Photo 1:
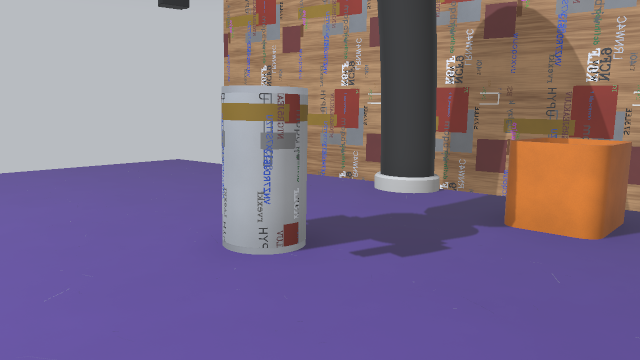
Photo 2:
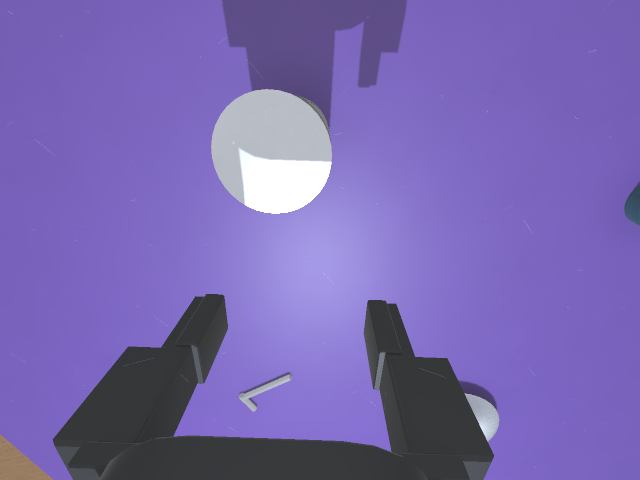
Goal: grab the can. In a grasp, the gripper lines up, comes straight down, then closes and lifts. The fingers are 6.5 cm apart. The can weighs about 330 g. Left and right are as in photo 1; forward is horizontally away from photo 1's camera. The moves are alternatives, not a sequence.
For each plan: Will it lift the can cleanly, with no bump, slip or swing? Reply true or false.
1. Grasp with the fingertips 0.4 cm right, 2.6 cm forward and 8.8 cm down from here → false
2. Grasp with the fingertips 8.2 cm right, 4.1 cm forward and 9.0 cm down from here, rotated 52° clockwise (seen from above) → false
